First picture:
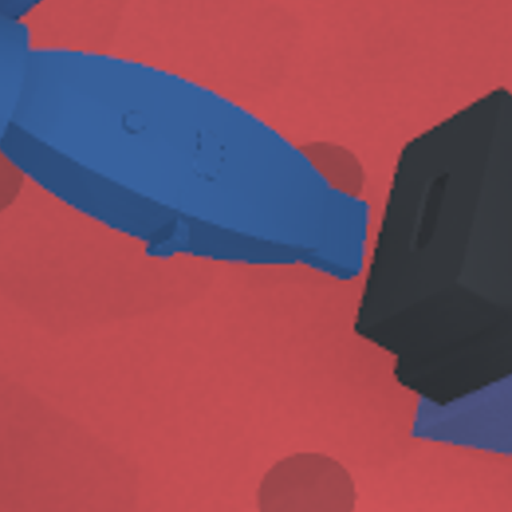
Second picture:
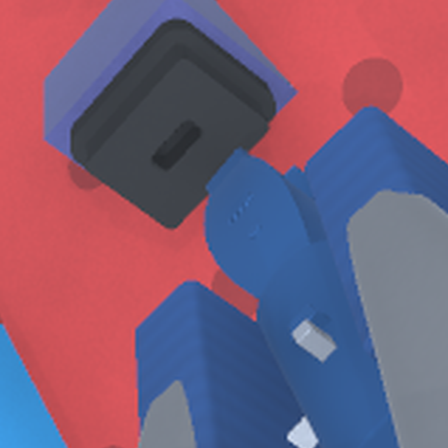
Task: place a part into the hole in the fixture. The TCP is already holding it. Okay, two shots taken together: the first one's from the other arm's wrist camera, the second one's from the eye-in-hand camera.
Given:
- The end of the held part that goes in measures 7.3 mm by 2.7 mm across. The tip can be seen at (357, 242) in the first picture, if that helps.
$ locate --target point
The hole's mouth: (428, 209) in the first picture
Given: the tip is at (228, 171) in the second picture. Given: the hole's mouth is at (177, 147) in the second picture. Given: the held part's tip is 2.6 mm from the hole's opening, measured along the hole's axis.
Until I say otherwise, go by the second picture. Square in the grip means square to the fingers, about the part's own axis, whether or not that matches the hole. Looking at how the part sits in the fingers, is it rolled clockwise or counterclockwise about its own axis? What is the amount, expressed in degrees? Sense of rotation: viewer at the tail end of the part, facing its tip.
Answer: 0°
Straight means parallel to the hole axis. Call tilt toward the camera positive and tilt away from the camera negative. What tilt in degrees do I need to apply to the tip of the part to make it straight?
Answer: +5°
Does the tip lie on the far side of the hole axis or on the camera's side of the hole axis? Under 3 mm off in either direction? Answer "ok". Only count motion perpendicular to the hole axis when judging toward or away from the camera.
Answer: far side
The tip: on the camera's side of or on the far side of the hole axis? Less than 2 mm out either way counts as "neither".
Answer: far side
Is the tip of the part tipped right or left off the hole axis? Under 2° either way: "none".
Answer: left
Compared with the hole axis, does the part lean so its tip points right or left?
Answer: left
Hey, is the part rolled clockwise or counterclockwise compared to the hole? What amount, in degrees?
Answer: 0°
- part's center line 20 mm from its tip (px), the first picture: (170, 162)
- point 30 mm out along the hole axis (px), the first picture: (150, 44)
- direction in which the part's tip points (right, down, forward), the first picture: [0.81, 0.40, 0.43]
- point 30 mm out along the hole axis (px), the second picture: (204, 263)
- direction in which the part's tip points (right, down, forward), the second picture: [-0.11, -0.30, 0.95]
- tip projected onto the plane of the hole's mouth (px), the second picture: (226, 163)
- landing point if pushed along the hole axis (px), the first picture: (380, 255)
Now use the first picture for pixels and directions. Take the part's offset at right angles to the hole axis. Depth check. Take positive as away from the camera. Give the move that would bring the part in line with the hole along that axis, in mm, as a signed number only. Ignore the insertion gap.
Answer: -4.3
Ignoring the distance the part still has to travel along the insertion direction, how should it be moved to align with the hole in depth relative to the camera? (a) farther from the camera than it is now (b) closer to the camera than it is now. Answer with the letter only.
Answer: b
